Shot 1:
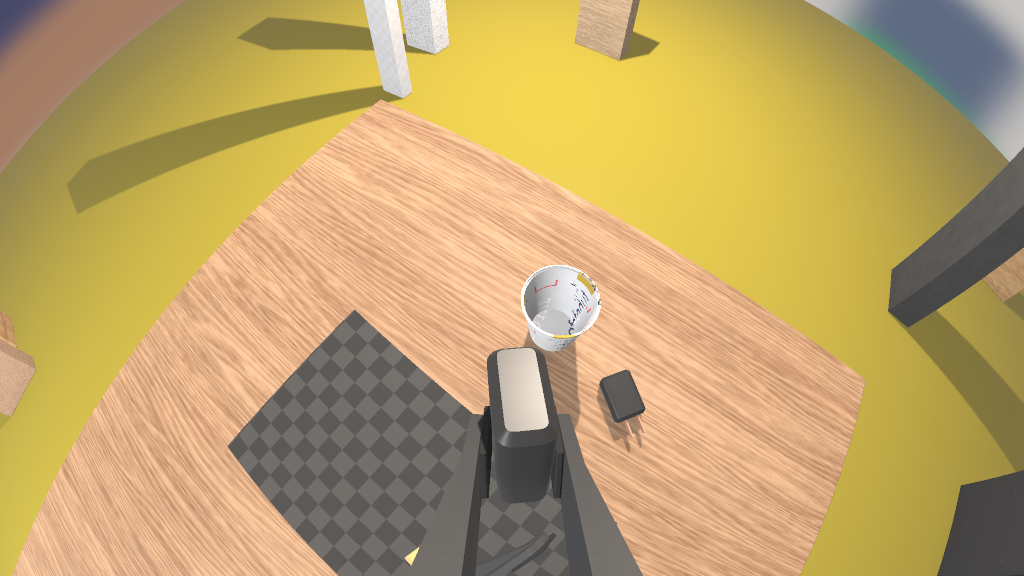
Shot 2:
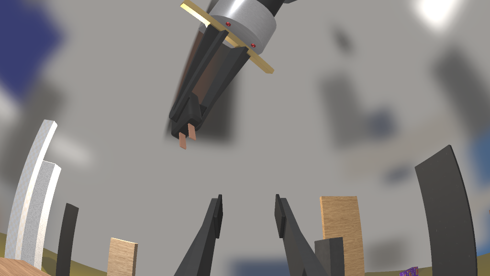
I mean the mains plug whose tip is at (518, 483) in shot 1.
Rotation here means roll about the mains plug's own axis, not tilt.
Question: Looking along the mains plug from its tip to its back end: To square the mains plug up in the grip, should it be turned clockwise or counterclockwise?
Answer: counterclockwise
